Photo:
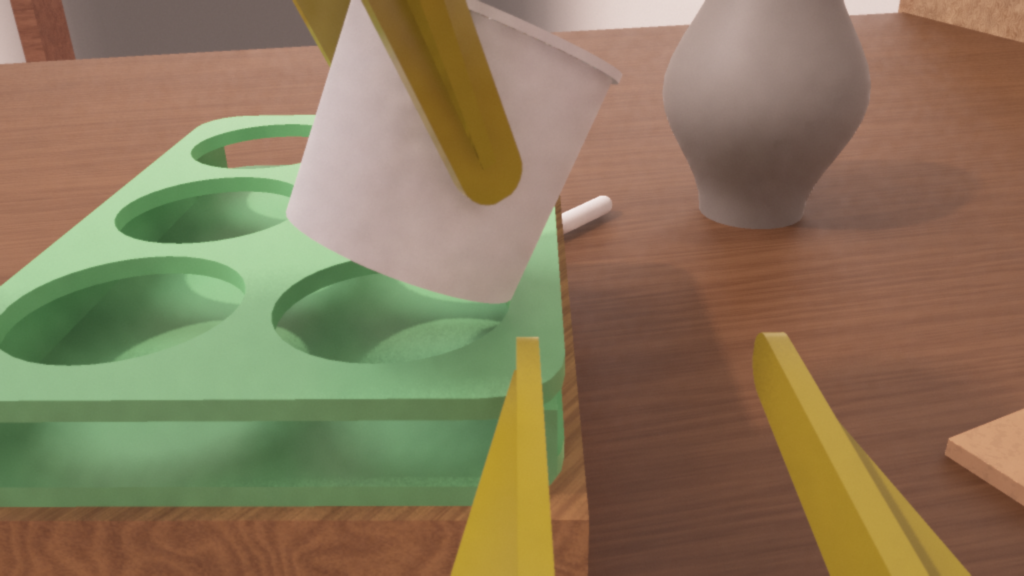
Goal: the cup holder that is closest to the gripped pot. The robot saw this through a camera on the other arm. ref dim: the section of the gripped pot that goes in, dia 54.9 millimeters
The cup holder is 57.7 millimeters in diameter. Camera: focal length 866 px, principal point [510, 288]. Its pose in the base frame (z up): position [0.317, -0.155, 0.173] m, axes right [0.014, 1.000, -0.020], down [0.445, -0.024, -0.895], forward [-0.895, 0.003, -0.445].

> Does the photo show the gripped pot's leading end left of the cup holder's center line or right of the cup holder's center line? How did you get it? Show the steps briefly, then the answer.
Leading end at [402, 252], cup holder at [392, 302]
Gap along the axis ≈ 15.4 mm
Pushed straight in, it lands at [407, 311]
Its miss has a component of 13.7 px right
Scale that way ≈ 4.17 px/mm
Offset = 13.7 / 4.17 = 3.3 mm
=> right
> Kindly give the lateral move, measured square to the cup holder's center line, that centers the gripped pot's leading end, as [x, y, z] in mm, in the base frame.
[-5.1, -4.0, 0.0]
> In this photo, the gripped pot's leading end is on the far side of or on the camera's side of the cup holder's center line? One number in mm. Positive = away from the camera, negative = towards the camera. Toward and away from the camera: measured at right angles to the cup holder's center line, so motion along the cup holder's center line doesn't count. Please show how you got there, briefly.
Leading end at [402, 252], cup holder at [392, 302]
Gap along the axis ≈ 15.4 mm
Pushed straight in, it lands at [407, 311]
Its miss has a component of 10.6 px towards the camera
Scale that way ≈ 1.89 px/mm
Offset = 10.6 / 1.89 = 5.6 mm
=> -5.6
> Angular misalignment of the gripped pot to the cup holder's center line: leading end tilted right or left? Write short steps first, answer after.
Leading end at [402, 252]
50 mm back along its center line: [482, 45]
If it were straight, that would be at [383, 30]
The difference has a component of 99.8 px right
At about 4.7 px/mm, that's 99.8 / 4.7 = 21.2 mm
Its back end leans asin(21.2 / 50) = 25° that way, so its leading end points left
=> left
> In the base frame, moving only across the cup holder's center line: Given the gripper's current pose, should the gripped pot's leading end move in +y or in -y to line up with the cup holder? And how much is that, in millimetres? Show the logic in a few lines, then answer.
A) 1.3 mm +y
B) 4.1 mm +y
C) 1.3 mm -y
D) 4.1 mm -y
Move right ≈ -3.3 mm, along [-0.14, 0.99, 0.00]
Move away from the camera ≈ 5.6 mm, along [-0.99, -0.14, 0.00]
y: -3.3 × 0.99 + 5.6 × -0.14 = -4.1 mm
=> D
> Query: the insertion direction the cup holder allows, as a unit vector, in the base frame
[0.00, 0.00, -1.00]
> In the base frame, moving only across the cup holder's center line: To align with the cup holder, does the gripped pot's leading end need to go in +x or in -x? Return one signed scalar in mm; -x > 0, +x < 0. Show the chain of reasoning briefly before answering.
Move right ≈ -3.3 mm, along [-0.14, 0.99, 0.00]
Move away from the camera ≈ 5.6 mm, along [-0.99, -0.14, 0.00]
x: -3.3 × -0.14 + 5.6 × -0.99 = -5.1 mm
=> 5.1
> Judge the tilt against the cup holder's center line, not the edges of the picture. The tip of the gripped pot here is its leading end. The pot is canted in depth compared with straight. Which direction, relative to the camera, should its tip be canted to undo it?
Away from the camera
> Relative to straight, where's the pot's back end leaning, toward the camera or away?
It's leaning away from the camera.
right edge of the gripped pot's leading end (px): [510, 291]
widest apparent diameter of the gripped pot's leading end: 241 px
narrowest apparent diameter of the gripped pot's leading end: 47 px
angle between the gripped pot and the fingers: 49°
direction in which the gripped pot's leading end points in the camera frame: [-0.38, 0.91, 0.19]
